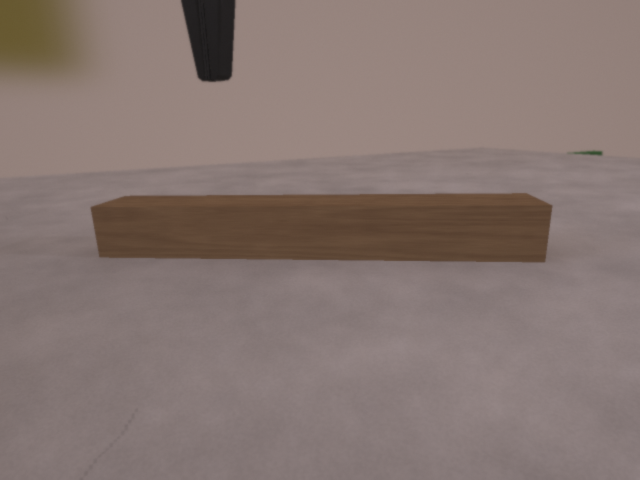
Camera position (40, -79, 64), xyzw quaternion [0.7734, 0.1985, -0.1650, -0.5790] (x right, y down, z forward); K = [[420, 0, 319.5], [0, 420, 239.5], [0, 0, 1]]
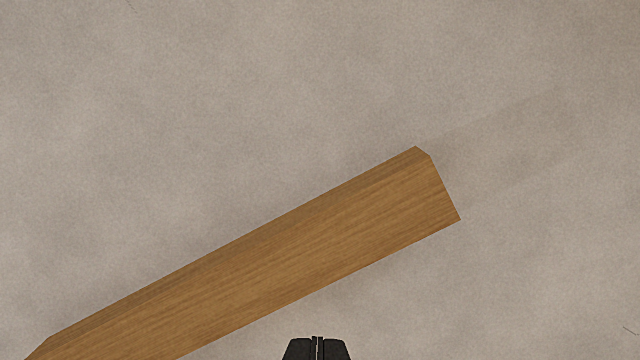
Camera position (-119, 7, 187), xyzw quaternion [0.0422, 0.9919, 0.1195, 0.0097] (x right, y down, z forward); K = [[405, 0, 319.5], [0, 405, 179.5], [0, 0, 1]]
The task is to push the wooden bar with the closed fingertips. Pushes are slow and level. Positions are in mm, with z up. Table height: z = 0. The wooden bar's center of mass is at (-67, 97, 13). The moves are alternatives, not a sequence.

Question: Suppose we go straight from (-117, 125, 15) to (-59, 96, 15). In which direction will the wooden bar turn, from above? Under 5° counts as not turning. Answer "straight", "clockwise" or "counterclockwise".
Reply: straight

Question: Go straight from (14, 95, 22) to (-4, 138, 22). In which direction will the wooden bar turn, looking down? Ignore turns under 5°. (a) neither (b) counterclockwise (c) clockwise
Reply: b

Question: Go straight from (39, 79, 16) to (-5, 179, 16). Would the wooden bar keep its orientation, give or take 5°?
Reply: No.

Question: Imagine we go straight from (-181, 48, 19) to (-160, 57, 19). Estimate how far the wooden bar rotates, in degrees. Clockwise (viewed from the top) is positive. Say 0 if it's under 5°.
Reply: 0

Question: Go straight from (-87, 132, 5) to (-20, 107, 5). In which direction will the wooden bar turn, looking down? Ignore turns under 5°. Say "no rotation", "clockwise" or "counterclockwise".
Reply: clockwise

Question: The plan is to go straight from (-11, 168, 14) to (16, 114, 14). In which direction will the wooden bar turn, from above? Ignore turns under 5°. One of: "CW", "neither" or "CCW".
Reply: CW
